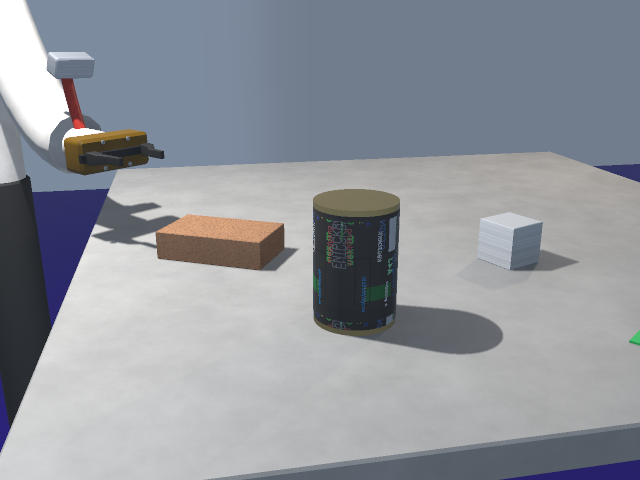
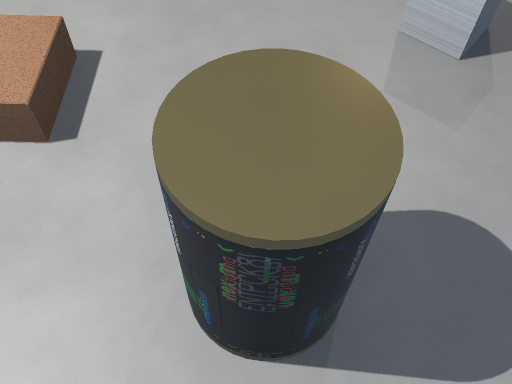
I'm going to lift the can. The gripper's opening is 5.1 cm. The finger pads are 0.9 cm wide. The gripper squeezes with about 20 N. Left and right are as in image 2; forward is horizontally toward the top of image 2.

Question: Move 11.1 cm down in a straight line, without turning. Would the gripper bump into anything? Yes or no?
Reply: Yes
